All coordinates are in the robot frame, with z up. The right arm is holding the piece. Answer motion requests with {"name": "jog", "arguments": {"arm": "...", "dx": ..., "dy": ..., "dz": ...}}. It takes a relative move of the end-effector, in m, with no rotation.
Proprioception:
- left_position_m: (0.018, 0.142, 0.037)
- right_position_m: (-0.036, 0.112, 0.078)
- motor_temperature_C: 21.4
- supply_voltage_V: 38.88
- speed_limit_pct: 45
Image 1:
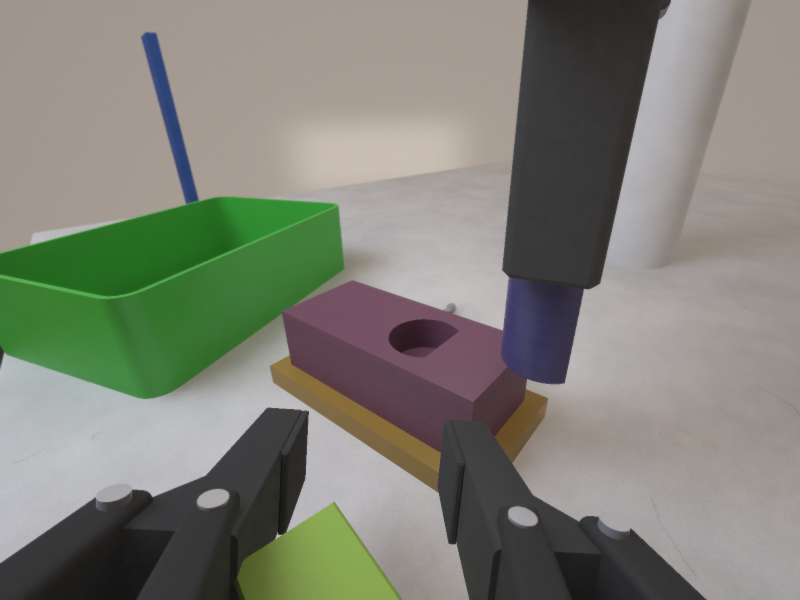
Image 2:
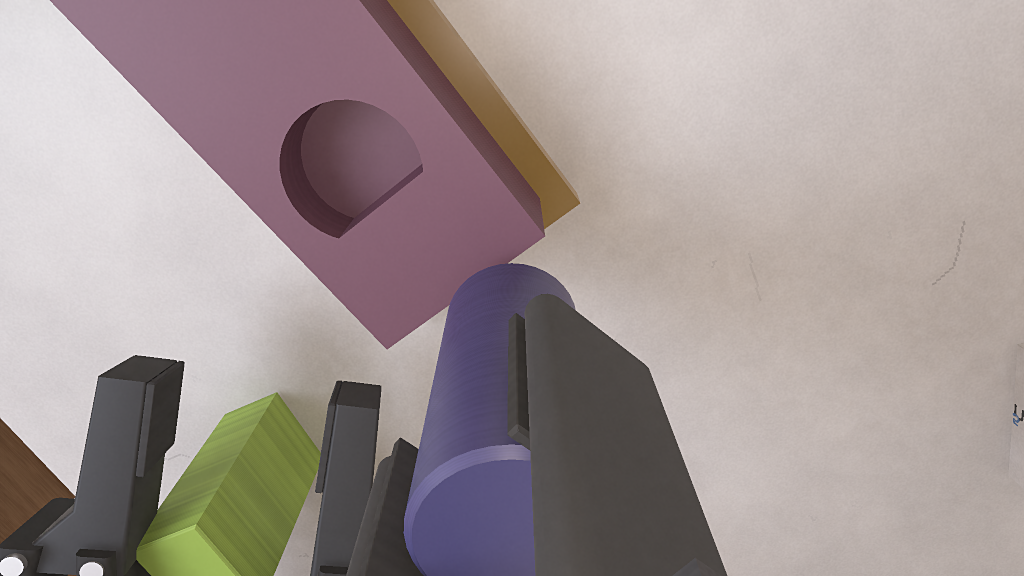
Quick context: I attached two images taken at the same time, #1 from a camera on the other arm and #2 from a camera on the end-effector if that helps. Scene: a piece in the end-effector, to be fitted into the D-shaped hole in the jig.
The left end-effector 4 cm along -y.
{"name": "jog", "arguments": {"arm": "left", "dx": 0.000, "dy": -0.040, "dz": 0.000}}
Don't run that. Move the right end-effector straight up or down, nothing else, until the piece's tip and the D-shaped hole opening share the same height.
{"name": "jog", "arguments": {"arm": "right", "dx": 0.000, "dy": 0.000, "dz": -0.004}}
